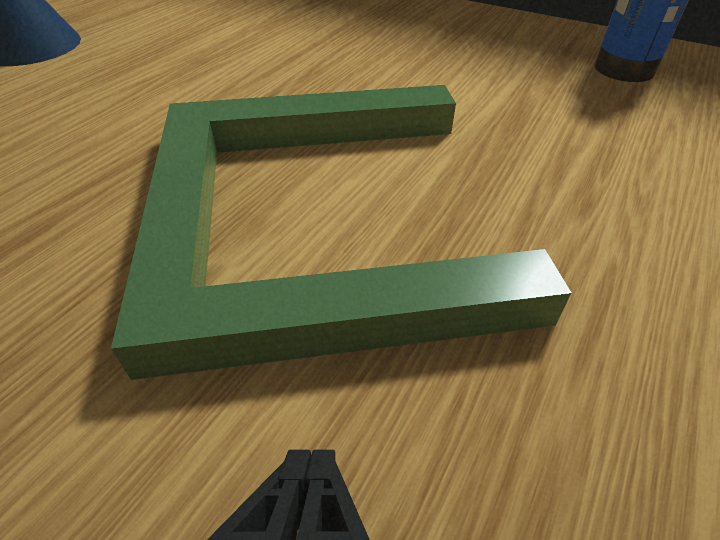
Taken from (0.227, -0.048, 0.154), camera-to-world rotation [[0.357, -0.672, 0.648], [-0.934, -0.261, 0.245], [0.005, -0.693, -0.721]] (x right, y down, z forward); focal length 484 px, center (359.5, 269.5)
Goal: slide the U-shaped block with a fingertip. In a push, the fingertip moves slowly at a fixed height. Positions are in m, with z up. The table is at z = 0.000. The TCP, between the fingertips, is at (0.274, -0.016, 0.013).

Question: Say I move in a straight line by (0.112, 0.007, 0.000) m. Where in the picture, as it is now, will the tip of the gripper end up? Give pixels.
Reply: (403, 227)

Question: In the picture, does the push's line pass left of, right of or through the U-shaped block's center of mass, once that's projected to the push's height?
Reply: Right of it

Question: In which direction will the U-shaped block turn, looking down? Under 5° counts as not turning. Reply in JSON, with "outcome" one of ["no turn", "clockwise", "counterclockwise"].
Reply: {"outcome": "counterclockwise"}

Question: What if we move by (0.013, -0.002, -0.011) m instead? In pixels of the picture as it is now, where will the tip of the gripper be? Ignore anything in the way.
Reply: (336, 449)
